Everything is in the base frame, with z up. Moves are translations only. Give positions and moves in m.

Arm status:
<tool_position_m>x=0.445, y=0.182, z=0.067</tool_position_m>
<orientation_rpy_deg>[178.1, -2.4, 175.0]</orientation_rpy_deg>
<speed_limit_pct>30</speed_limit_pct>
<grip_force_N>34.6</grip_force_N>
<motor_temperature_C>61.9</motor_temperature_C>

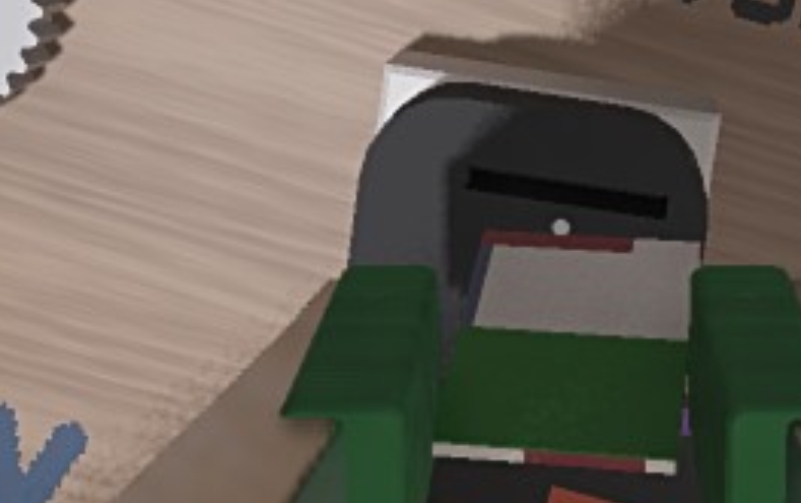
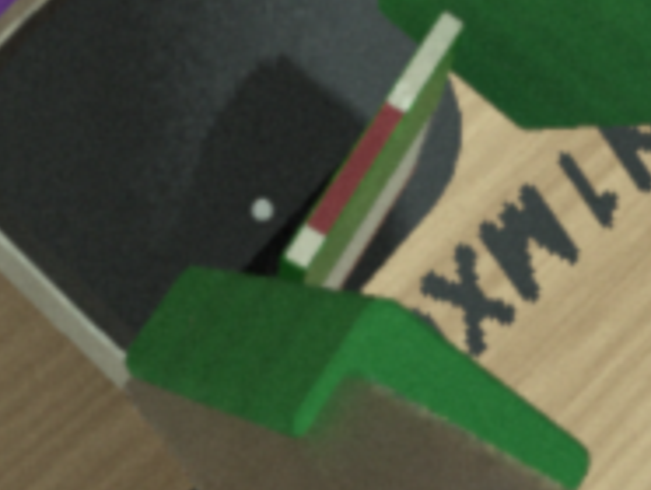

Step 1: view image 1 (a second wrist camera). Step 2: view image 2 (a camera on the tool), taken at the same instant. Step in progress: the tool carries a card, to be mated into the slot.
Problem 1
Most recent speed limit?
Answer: 30%
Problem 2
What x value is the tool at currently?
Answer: 0.445
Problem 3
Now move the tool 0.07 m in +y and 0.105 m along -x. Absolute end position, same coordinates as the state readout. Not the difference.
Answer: x=0.340, y=0.252, z=0.067
